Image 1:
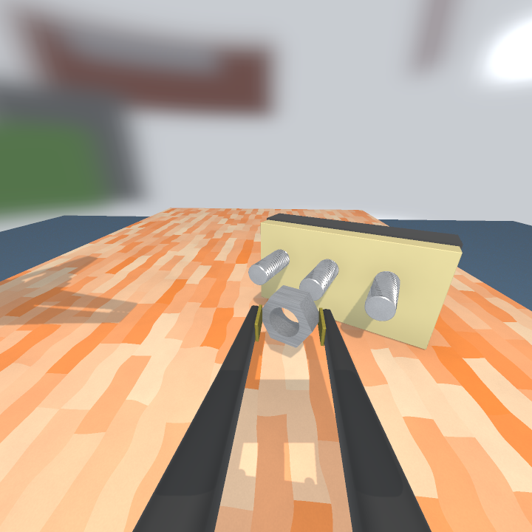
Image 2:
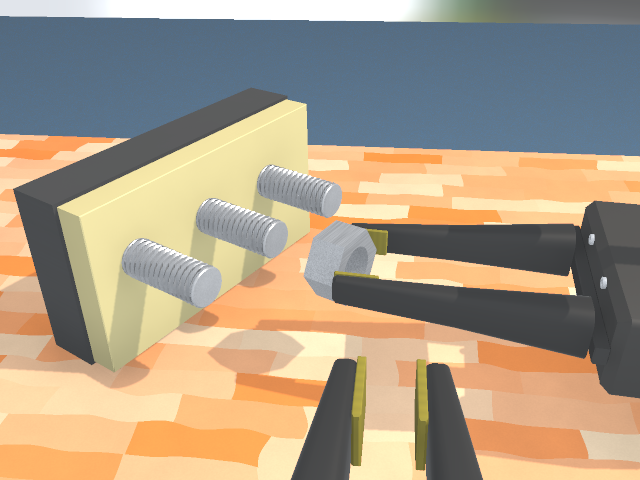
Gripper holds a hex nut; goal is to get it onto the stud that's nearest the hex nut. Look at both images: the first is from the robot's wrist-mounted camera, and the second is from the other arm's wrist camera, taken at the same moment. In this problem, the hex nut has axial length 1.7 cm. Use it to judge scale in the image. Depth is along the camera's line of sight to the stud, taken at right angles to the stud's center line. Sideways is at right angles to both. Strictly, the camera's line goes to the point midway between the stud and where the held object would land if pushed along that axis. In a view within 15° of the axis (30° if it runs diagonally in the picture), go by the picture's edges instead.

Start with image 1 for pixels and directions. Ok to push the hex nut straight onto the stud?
Yes. It's lined up and straight, so push it straight on.

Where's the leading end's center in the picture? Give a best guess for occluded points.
(294, 309)

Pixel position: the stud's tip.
(310, 290)

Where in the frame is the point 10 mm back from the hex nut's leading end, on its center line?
(288, 316)

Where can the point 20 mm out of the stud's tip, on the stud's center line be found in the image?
(300, 302)

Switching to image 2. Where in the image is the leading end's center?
(325, 257)

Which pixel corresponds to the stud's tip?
(276, 240)

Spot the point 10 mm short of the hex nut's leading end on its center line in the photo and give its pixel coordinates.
(343, 263)

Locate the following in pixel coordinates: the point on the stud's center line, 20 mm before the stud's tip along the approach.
(309, 251)

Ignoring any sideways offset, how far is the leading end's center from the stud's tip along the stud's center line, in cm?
2.94 cm

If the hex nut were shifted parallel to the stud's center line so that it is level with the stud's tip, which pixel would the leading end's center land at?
(277, 239)

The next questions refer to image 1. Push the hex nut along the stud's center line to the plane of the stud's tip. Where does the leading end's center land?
(310, 290)
